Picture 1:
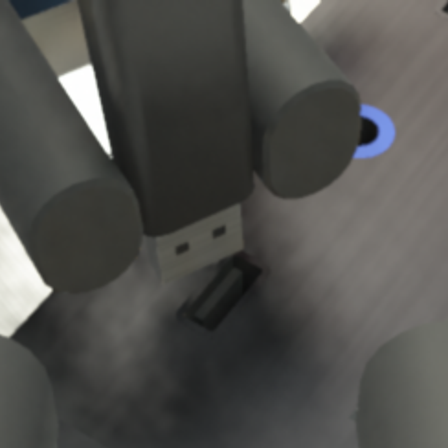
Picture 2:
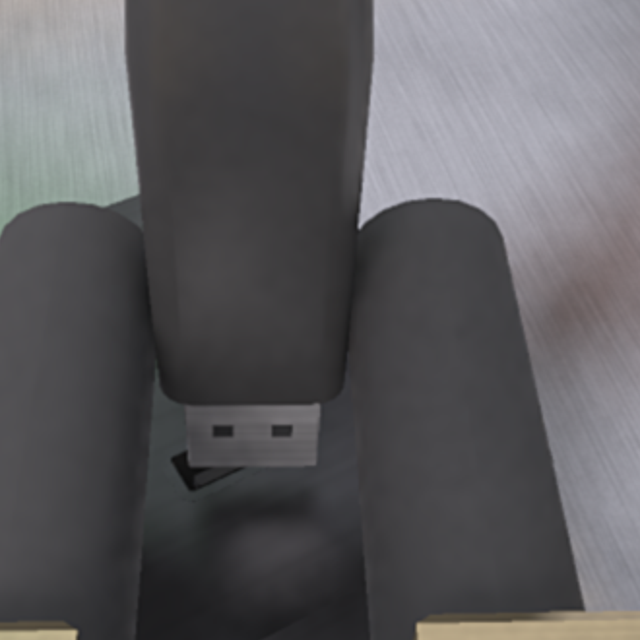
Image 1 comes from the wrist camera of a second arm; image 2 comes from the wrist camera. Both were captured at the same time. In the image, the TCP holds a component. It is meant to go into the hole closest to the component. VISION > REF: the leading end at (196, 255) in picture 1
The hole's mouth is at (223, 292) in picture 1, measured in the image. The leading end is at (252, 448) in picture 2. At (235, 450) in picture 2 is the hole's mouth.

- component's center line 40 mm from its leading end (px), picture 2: (250, 101)
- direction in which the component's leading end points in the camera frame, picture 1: [0.05, 0.48, 0.87]
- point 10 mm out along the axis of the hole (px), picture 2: (228, 385)
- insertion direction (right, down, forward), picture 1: [0.00, 0.48, 0.88]
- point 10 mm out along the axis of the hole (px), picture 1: (222, 246)
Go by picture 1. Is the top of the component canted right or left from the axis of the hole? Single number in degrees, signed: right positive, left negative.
-3
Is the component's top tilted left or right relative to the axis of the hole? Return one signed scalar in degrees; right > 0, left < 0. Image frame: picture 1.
-3
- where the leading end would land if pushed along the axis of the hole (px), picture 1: (198, 279)
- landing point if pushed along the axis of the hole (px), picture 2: (255, 479)
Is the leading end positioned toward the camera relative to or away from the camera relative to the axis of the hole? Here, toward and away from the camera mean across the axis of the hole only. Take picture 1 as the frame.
away
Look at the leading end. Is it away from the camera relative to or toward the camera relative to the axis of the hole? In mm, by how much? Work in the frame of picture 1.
away, 2.5 mm
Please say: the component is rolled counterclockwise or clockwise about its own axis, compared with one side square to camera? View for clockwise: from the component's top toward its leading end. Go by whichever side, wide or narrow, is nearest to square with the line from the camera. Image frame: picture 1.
counterclockwise
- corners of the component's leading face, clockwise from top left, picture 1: (148, 262), (228, 226), (244, 249), (163, 286)
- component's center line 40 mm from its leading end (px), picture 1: (162, 12)
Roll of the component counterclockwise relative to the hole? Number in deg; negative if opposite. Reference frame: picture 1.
-28
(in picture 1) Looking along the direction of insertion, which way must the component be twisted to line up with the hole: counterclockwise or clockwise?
counterclockwise
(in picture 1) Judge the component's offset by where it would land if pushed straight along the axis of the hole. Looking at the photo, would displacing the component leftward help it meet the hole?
No
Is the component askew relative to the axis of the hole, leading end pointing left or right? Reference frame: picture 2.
left
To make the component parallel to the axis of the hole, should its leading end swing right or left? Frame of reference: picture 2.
right
